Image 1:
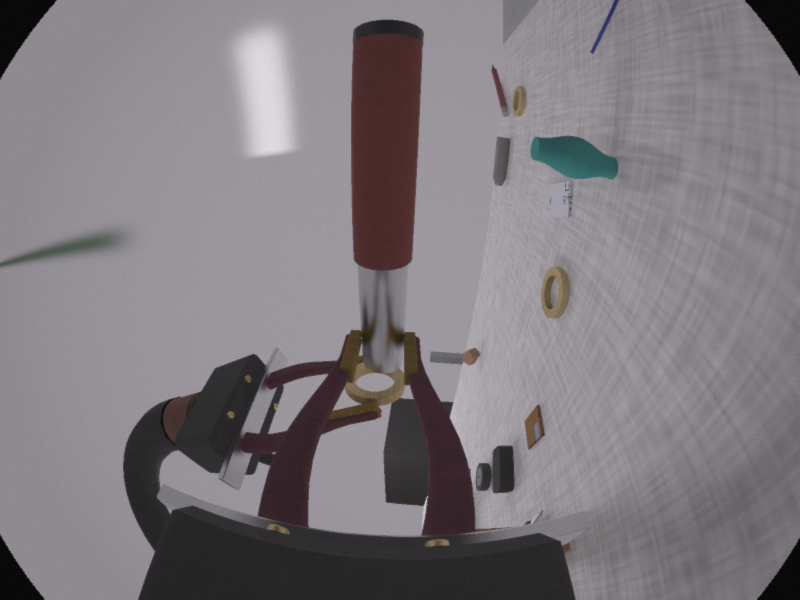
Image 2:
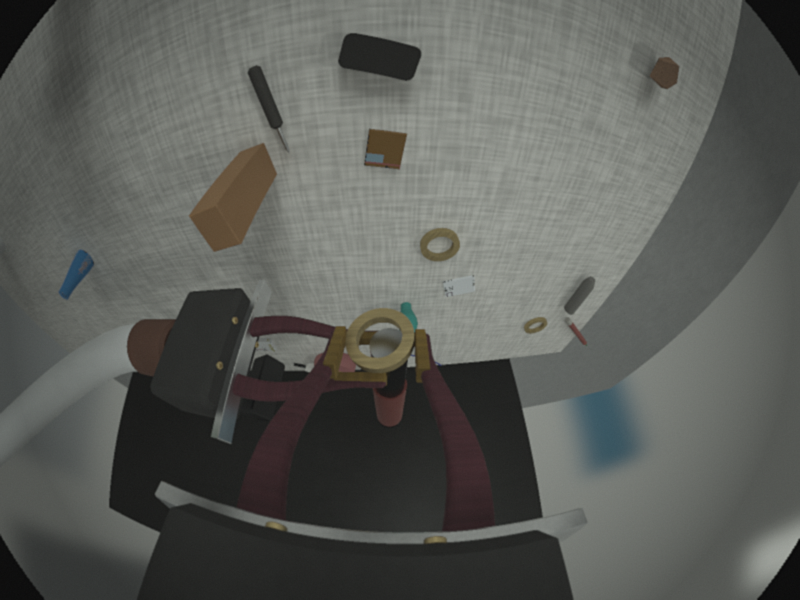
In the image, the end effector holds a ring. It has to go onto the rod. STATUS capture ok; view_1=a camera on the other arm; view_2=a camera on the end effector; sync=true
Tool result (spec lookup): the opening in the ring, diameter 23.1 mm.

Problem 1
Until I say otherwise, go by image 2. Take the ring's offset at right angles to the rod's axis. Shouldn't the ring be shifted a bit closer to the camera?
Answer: No
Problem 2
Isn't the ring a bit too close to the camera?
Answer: Yes
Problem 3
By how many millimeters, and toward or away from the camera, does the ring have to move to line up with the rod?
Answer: 4.1 mm away from the camera.
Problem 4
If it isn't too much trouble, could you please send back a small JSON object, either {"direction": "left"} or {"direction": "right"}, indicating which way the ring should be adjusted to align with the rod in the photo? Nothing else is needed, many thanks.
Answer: {"direction": "right"}
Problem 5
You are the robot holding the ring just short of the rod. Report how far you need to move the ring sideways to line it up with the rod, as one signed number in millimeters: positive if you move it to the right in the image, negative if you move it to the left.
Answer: +4.5 mm
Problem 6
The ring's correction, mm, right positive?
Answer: 4.5 mm
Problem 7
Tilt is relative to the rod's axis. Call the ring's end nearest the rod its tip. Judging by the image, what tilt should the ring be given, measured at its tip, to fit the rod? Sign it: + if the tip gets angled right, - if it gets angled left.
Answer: -9°
